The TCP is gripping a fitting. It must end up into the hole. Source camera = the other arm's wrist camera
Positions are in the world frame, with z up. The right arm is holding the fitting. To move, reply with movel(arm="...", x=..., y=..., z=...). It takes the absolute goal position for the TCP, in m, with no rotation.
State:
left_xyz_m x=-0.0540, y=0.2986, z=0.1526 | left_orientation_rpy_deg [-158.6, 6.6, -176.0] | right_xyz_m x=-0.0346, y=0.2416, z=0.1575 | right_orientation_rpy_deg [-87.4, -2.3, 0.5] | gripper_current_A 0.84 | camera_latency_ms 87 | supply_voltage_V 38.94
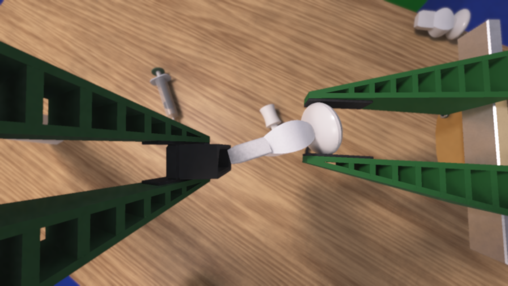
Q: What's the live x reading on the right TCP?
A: -0.0346

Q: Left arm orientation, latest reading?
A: [-158.6, 6.6, -176.0]

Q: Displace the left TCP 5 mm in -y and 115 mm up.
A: movel(arm="left", x=-0.0540, y=0.2936, z=0.2676)
